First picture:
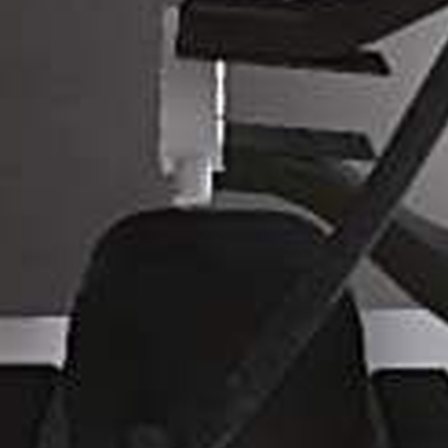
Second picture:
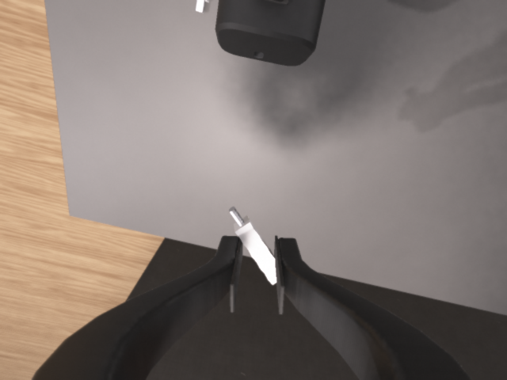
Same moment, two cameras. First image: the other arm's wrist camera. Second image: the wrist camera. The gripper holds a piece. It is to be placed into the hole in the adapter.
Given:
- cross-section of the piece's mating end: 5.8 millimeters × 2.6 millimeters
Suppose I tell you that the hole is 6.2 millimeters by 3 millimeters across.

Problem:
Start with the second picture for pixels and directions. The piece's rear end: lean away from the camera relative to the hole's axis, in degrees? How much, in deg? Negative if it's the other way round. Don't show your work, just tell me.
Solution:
2
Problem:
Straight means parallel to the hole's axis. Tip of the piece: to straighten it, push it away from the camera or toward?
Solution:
Away
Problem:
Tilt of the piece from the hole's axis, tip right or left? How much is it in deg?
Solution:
Left, 42°
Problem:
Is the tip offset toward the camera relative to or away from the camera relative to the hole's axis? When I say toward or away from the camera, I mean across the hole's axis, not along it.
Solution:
Toward
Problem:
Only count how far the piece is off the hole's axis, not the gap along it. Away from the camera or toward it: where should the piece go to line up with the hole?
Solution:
Away from it
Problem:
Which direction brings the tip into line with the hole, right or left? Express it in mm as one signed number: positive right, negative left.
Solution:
0.7
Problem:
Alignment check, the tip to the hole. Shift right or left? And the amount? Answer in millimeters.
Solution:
Right, 0.7 mm
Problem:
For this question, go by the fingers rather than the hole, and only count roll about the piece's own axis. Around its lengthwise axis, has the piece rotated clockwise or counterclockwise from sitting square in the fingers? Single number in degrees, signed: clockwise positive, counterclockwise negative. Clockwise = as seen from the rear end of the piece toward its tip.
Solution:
11
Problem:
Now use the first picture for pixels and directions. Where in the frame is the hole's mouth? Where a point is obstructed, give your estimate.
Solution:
(156, 366)
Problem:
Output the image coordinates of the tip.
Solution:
(191, 200)
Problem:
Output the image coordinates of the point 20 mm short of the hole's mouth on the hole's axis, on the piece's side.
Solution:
(165, 291)
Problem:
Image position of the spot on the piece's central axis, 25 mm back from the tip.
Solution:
(192, 71)
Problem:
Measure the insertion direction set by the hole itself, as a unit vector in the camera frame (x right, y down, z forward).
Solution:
[-0.02, 0.24, -0.97]
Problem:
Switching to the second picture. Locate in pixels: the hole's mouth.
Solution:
(258, 55)
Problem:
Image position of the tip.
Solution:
(231, 209)
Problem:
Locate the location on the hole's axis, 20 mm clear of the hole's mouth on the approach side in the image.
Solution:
(249, 111)
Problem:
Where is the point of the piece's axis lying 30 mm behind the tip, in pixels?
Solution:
(269, 264)
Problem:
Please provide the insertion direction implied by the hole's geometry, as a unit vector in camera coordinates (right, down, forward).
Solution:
[0.17, -0.96, -0.21]
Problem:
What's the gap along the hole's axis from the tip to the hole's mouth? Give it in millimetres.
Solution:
58.7 mm
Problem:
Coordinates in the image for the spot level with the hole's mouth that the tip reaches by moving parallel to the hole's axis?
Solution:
(256, 52)
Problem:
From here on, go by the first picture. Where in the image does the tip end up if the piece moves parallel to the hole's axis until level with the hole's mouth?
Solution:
(176, 373)
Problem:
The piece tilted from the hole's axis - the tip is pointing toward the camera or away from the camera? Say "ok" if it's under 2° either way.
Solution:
Away
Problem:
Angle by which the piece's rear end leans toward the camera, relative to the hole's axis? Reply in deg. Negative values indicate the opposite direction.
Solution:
42
